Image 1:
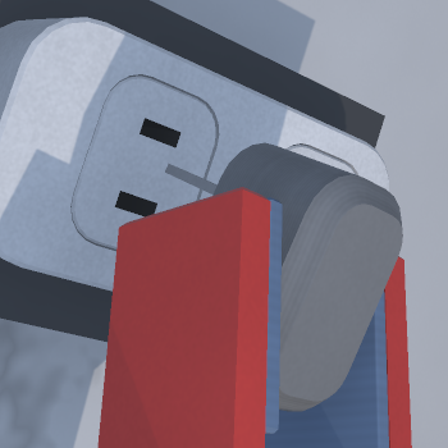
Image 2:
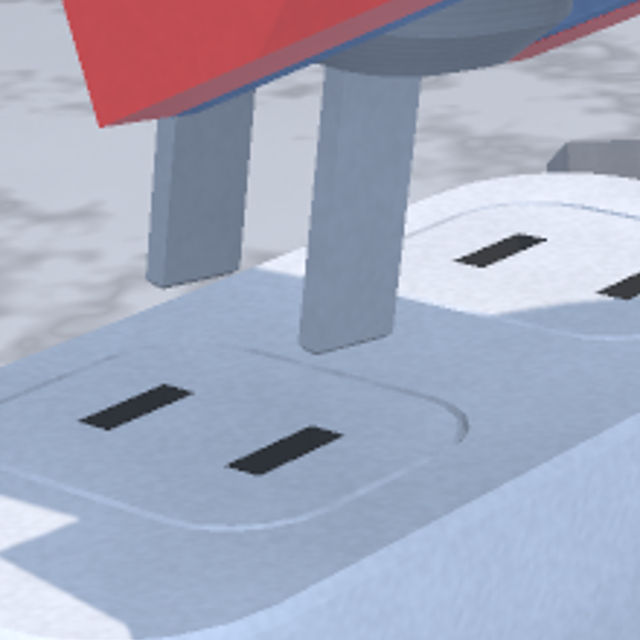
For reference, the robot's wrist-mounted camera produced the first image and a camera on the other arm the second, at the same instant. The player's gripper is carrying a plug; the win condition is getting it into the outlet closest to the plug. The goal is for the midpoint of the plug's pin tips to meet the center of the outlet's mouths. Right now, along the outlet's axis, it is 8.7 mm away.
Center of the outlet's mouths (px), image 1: [148, 169]
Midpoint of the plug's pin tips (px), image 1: [163, 210]
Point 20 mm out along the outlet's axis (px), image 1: [214, 184]
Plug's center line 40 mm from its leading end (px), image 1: [340, 303]
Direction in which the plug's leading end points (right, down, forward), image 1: [-0.60, -0.24, 0.76]
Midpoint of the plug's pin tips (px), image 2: [267, 311]
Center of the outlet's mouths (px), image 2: [209, 428]
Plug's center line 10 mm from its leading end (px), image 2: [282, 146]
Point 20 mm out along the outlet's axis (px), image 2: [182, 109]
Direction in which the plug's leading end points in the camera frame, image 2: [-0.12, 0.91, 0.39]
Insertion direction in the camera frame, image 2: [0.04, 0.91, 0.41]
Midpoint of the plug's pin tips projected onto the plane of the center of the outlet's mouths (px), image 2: [277, 449]
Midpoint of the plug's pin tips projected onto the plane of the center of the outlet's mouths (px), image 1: [136, 201]
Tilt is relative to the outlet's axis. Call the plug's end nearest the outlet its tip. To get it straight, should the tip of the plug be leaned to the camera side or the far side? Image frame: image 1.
Lean it 6° to the far side.
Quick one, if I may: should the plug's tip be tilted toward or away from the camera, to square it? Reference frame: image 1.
Away
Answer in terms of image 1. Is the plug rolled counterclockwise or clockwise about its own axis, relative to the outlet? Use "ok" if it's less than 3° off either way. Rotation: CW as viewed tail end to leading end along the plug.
ok
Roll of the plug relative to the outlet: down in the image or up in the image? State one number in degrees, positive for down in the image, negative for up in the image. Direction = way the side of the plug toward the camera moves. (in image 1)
-2
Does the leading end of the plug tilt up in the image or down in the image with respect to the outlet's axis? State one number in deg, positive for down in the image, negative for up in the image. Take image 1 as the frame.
-7
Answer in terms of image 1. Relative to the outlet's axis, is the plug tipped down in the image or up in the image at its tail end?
Down
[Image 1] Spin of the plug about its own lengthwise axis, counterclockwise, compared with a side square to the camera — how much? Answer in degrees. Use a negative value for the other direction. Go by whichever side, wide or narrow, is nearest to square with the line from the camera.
5
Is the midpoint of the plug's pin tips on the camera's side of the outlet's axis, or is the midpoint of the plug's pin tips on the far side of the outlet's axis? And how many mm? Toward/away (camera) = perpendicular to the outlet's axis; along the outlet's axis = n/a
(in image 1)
0 mm
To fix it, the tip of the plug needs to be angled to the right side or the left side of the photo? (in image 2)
It needs to be angled to the right side.
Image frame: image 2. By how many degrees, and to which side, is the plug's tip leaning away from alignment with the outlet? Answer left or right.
9 degrees, left
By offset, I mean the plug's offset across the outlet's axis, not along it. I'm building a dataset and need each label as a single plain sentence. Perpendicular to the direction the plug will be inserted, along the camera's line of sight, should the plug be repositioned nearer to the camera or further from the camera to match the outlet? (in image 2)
It should be repositioned further from the camera.
